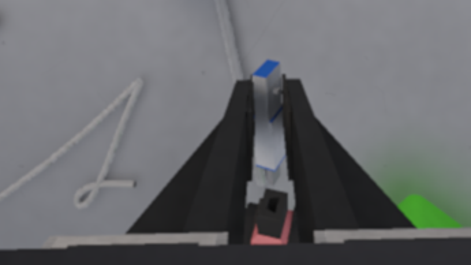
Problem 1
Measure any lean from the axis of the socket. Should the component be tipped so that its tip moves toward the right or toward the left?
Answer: Its tip should move toward the left.
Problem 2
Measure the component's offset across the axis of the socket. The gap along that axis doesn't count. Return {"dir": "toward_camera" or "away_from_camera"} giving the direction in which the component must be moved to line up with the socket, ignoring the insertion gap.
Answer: {"dir": "away_from_camera"}
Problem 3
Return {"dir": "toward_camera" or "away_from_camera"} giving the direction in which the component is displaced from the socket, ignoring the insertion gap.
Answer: {"dir": "toward_camera"}
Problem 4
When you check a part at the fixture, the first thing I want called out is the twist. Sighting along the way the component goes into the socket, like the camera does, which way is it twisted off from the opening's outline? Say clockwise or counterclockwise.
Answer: clockwise
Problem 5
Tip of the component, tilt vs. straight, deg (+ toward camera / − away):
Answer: 8°
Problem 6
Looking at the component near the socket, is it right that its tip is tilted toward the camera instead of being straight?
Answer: Yes
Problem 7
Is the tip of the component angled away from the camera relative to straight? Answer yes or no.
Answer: no
